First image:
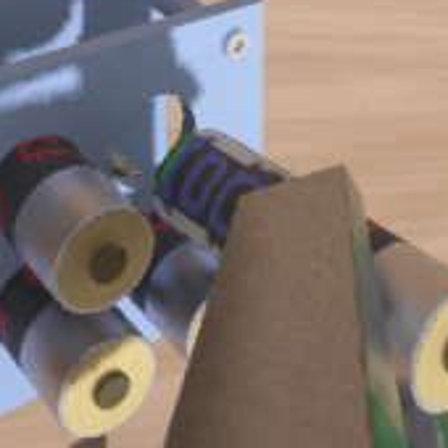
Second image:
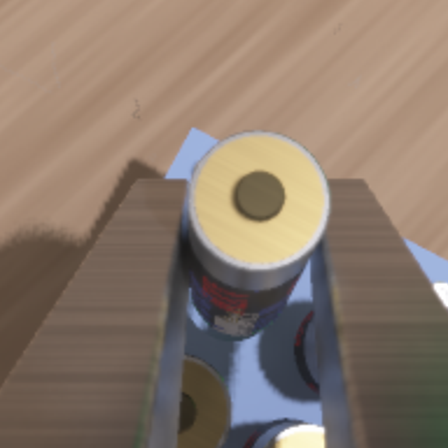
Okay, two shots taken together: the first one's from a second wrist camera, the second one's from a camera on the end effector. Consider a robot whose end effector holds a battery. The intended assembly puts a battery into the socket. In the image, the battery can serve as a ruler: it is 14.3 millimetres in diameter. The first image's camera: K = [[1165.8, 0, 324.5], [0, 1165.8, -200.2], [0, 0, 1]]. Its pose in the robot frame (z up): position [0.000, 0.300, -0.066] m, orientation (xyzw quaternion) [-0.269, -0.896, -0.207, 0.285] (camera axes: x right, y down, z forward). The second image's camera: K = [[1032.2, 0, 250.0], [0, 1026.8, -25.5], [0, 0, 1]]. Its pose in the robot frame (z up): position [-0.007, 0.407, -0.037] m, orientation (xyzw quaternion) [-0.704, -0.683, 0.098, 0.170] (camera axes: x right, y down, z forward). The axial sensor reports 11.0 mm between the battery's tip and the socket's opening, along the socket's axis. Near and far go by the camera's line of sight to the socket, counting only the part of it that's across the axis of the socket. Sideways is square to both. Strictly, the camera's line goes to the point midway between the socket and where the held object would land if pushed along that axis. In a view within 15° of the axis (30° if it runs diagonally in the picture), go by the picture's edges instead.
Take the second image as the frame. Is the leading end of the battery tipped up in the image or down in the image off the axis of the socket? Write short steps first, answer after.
Leading end at (239, 283)
50 mm back along its center line: (259, 197)
If it were straight, that would be at (282, 235)
The difference has a component of 37.5 px up in the image
At about 10.24 px/mm, that's 37.5 / 10.24 = 3.7 mm
Its rear end leans asin(3.7 / 50) = 4° that way, so its leading end points down in the image
Final answer: down
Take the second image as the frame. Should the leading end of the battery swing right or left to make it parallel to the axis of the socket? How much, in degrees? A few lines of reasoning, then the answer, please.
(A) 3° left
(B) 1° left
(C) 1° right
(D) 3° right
Leading end at (239, 283)
50 mm back along its center line: (259, 197)
If it were straight, that would be at (282, 235)
The difference has a component of 22.4 px left
At about 10.08 px/mm, that's 22.4 / 10.08 = 2.2 mm
Its rear end leans asin(2.2 / 50) = 3° that way, so its leading end points right
Final answer: A
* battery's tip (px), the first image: (194, 176)
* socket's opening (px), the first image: (153, 142)
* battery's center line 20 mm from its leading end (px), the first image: (284, 236)
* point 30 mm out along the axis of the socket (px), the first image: (273, 244)
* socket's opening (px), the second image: (232, 290)
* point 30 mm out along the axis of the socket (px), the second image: (250, 269)
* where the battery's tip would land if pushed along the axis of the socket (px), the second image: (233, 290)
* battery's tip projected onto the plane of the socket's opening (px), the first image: (154, 142)
